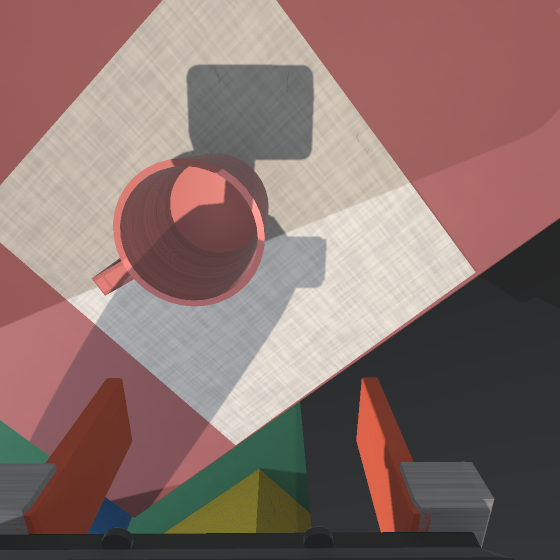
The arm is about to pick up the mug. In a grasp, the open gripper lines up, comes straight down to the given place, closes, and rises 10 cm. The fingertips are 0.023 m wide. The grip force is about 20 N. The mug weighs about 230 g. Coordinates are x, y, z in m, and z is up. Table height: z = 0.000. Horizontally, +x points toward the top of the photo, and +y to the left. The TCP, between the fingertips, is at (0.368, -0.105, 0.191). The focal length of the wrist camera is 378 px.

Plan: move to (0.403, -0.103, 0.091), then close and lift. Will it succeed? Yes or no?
Yes
